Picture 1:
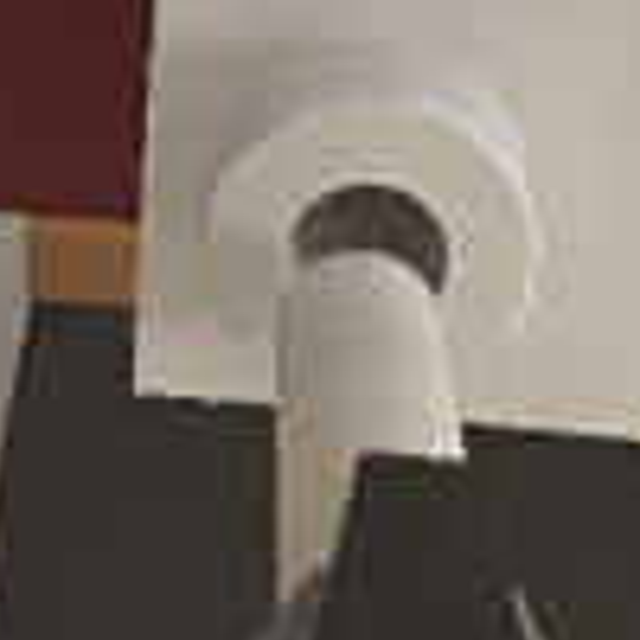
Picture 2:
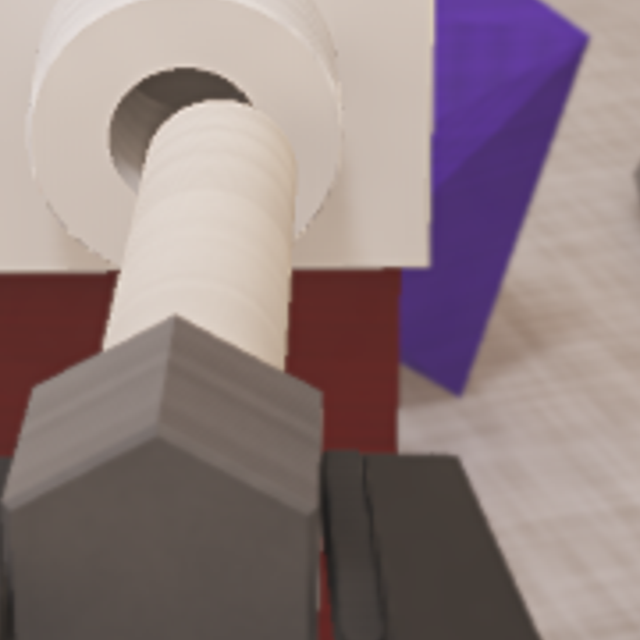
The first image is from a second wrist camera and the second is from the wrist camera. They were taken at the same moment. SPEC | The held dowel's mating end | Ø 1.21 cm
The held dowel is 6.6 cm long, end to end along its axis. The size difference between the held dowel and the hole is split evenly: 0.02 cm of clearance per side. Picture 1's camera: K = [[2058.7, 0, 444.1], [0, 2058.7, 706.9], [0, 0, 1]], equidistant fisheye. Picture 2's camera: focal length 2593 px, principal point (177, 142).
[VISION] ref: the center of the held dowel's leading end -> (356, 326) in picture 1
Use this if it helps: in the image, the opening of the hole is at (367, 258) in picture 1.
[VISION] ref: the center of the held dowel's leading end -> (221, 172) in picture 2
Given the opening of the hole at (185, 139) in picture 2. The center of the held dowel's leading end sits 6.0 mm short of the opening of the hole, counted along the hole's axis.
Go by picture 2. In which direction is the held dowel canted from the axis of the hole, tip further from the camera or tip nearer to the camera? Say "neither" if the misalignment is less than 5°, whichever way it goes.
neither
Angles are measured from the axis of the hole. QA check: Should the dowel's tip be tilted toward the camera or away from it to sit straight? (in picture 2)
The tip should be tilted 3° toward the camera.
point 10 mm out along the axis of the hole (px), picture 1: (365, 316)
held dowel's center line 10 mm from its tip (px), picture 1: (362, 383)
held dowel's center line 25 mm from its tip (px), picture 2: (202, 297)
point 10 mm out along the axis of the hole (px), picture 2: (184, 188)
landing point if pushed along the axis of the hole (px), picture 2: (220, 143)
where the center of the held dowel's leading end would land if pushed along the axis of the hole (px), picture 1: (358, 292)
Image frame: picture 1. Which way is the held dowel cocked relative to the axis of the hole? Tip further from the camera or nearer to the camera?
further
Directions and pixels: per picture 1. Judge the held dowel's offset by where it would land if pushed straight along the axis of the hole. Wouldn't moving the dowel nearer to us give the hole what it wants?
Yes
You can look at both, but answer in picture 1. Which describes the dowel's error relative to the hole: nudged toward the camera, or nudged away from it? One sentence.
It's nudged away from the camera.
